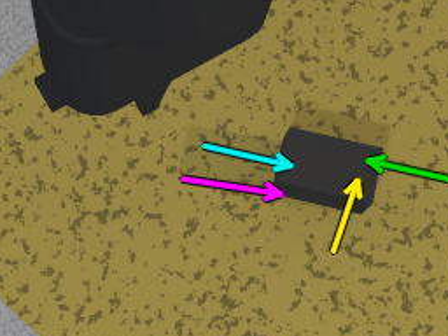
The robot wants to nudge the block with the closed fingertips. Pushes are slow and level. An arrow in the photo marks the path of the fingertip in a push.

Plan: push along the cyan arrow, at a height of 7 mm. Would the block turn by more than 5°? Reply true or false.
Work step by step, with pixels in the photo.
The push goes from (204, 146) to (290, 165).
In the photo, it goes mostly right.
The center of mass is at (326, 171).
The push's line passes through the center of mass.
Pushing right, through the center of mass, slides it with almost no turn.
Answer: false
